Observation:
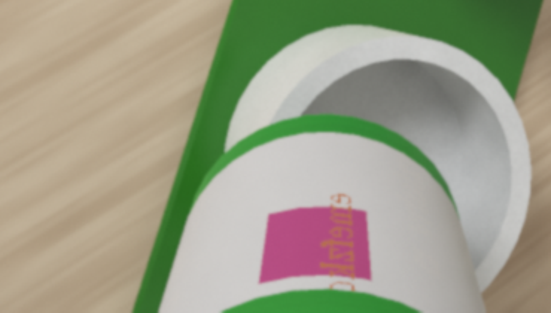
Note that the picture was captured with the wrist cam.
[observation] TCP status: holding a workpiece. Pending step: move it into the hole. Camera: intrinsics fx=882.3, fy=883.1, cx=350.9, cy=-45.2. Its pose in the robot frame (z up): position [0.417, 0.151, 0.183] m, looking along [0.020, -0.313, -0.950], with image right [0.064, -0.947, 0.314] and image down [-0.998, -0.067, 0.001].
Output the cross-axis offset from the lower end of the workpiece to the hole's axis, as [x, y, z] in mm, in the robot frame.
[3.9, -18.6, 0.0]
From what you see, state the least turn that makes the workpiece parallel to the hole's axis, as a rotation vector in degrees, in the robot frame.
[16, 14, 0]
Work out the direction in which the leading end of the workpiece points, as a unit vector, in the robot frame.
[0.24, -0.27, -0.93]
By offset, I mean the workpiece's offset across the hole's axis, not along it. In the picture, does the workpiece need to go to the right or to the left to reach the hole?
It needs to go to the right.
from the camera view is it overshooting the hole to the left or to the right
to the left
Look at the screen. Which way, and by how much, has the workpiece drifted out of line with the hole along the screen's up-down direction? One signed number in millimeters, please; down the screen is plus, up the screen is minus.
+2.7 mm
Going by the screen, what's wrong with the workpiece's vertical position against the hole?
It's low
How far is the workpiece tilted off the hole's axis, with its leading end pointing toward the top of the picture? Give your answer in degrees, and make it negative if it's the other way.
13
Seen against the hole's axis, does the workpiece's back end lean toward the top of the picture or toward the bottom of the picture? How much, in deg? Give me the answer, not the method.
down, 13°
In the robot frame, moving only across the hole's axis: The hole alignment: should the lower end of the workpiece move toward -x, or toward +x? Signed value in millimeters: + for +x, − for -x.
3.9
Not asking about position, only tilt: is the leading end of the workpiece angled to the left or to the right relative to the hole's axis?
right
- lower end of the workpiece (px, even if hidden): [324, 235]
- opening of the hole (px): [398, 185]
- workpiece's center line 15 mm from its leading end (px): [323, 290]
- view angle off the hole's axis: 26°
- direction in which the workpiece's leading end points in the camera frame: [-0.02, -0.22, 0.98]
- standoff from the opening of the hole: 15.3 mm
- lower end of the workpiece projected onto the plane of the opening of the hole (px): [300, 209]
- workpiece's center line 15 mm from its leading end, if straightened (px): [353, 266]
